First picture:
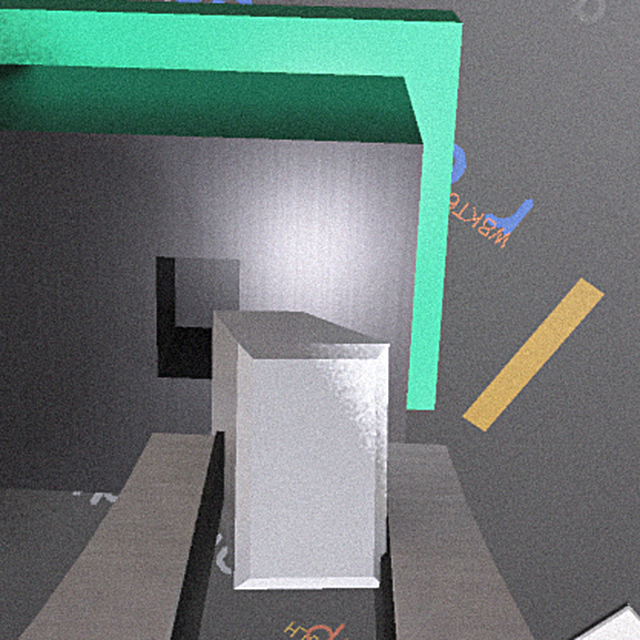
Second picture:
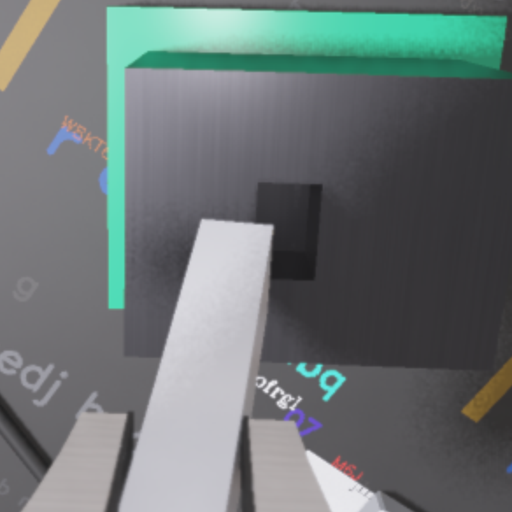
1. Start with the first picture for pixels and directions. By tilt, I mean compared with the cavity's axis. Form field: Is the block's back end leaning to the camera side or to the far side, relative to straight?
The back end leans 21° to the camera side.
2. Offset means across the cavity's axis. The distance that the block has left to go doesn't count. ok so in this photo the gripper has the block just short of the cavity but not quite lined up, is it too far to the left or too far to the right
too far to the right
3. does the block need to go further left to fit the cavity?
yes
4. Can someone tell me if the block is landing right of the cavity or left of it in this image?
It's landing right of it.
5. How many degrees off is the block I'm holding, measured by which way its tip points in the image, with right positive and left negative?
-3°
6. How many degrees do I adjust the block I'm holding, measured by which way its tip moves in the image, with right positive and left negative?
3°
